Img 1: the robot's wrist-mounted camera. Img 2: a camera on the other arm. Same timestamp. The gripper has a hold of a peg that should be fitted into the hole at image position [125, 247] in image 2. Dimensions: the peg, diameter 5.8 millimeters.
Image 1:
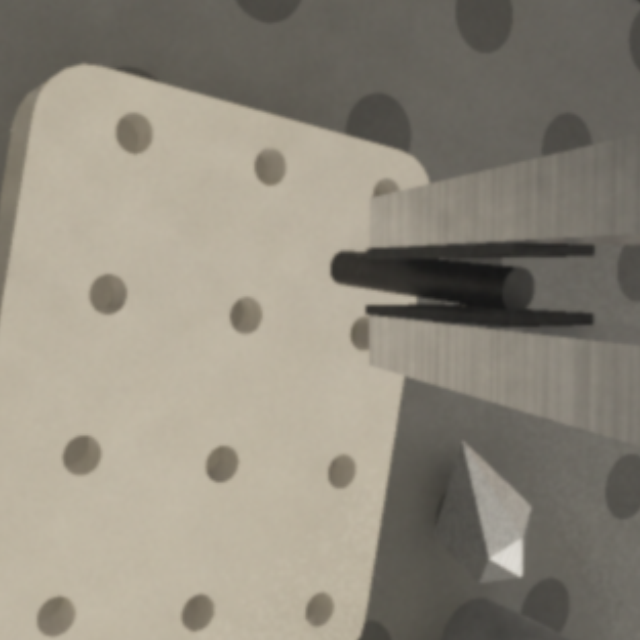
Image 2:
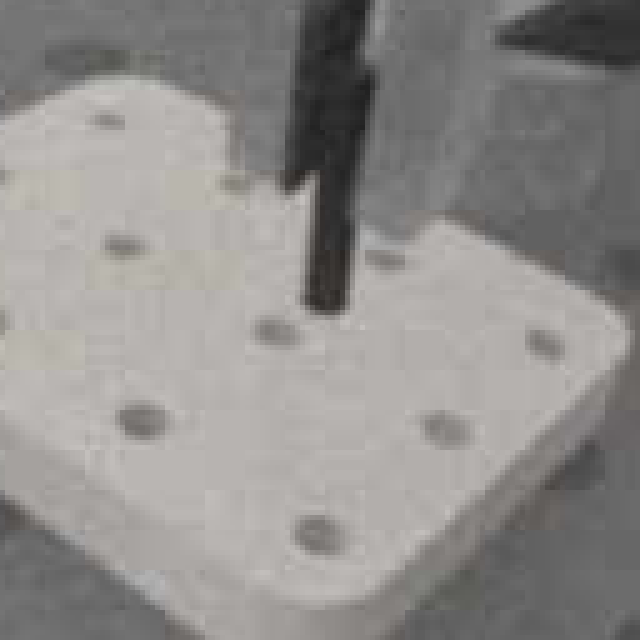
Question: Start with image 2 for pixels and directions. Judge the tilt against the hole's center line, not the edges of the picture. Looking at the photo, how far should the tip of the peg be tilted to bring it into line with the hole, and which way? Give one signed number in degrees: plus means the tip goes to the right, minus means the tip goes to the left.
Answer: -3°
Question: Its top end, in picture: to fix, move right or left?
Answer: right
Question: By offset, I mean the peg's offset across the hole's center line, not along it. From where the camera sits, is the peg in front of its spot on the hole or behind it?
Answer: in front
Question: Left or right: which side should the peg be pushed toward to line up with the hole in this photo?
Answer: left
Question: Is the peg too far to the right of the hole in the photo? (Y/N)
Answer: Y
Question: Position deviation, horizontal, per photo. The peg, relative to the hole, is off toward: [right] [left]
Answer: Right
